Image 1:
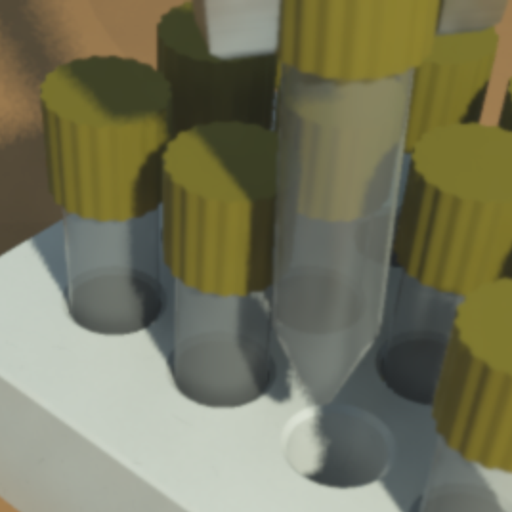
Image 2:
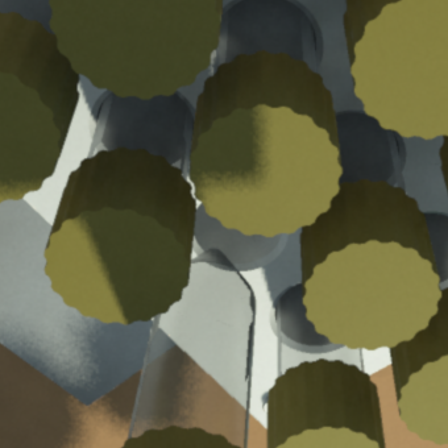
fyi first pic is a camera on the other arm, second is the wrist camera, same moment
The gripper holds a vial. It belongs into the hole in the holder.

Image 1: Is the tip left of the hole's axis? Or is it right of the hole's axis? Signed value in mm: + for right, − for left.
-3.6
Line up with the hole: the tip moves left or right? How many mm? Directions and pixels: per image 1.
right, 3.6 mm
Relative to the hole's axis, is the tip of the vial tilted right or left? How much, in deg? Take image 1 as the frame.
right, 3°
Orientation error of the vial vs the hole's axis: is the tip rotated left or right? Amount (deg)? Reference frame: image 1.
right, 3°
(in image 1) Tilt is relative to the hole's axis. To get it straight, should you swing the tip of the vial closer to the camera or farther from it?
farther
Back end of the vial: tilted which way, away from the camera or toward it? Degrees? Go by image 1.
Away from the camera, 3°
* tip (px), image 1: x=320, y=396
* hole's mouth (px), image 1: x=338, y=444
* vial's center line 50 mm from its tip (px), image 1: x=350, y=31
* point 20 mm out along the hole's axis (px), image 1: x=356, y=338
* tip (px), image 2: x=213, y=257
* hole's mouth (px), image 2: x=237, y=230
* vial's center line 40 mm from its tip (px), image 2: x=189, y=431
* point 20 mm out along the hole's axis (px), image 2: x=234, y=306
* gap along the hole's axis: 9.2 mm
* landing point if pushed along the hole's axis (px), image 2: x=215, y=224
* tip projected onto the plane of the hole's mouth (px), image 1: x=313, y=442
